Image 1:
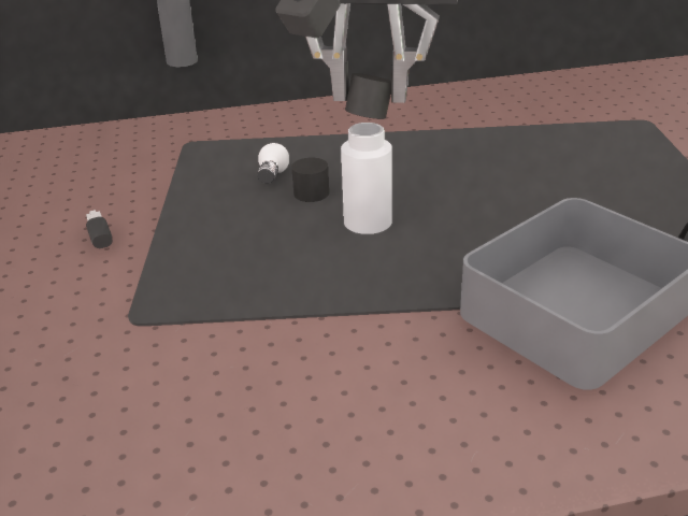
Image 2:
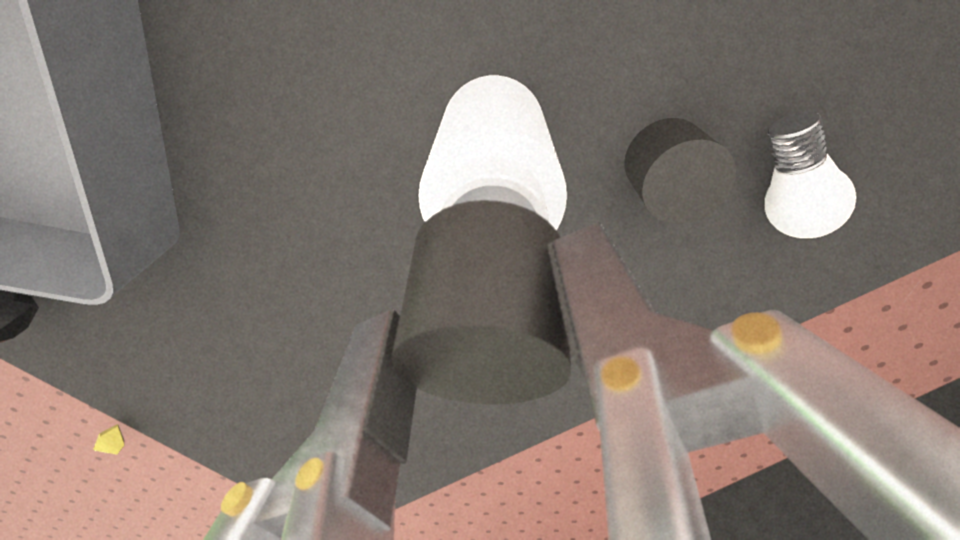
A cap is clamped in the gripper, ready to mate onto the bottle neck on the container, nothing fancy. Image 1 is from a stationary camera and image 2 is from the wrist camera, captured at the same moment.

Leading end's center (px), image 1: (365, 114)
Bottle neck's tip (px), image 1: (366, 129)
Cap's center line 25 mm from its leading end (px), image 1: (371, 82)
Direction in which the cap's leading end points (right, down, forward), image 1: [-0.19, 0.92, 0.33]
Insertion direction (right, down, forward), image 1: [0.03, 0.83, 0.55]
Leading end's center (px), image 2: (488, 252)
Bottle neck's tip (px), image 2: (492, 229)
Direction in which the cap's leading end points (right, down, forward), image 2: [0.06, -0.79, 0.61]
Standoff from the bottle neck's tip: 0.0138 m
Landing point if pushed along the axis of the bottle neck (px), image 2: (489, 224)
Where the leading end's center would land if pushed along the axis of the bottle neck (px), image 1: (365, 130)
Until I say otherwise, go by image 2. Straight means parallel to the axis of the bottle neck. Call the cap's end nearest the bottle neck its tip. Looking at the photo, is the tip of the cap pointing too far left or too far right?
It's pointing too far right.
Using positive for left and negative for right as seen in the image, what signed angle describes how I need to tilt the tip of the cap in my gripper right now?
2.1°
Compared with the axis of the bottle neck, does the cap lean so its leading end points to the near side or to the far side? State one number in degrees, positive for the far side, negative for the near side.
-19.0
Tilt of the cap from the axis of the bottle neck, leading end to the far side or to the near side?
Near side
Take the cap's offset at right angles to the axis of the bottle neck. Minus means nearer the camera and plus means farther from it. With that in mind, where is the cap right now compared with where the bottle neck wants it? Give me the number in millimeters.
-1.4 mm
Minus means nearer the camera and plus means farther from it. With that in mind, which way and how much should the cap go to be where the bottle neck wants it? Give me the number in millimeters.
+1.4 mm
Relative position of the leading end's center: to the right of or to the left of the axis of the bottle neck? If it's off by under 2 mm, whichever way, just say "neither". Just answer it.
neither
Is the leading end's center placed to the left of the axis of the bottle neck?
Yes
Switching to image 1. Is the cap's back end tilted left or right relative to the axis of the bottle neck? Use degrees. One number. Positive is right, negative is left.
12.9
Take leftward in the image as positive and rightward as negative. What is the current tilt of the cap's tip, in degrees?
12.9°
